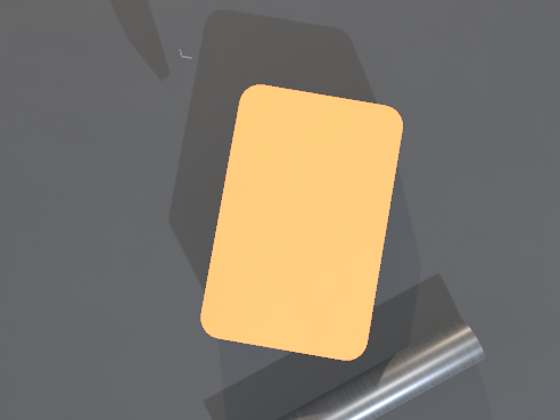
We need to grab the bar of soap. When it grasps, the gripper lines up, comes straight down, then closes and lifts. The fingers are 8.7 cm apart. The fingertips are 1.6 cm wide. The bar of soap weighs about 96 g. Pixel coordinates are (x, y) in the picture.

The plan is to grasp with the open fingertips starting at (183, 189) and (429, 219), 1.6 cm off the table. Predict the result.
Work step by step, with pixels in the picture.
Way in: clear.
The fingers overlap it by 1.0 cm from their tips.
Width at the pads: 5.6 cm
Once gripped, the pads press on it head-on.
Weight: about 96 g
Center of mass: (303, 222), 0.6 cm horizontally from the middle of where it's gripped
The pads can hold that.
Answer: It's held firmly, and lifts cleanly.
